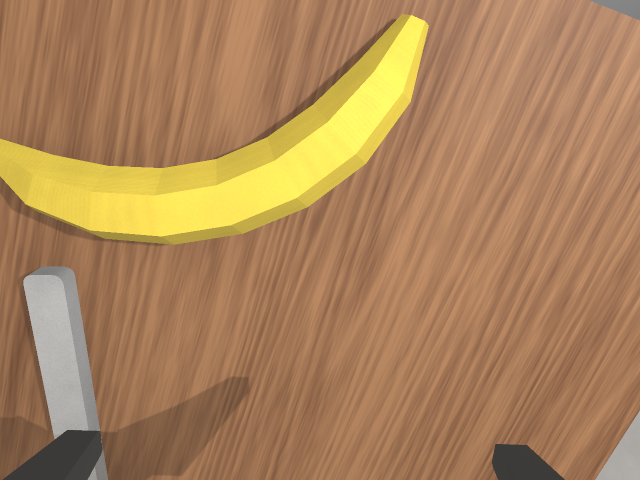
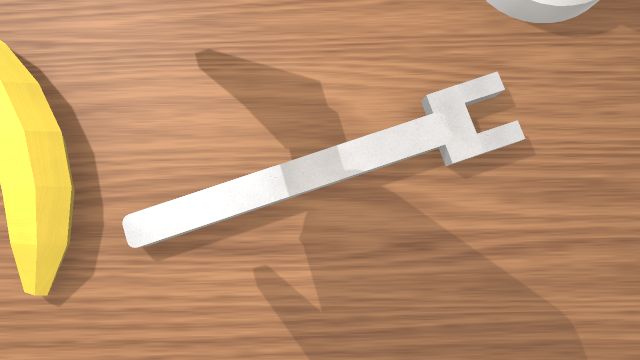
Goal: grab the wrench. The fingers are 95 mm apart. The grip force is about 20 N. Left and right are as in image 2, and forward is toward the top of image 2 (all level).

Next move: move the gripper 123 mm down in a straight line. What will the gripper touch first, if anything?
The table
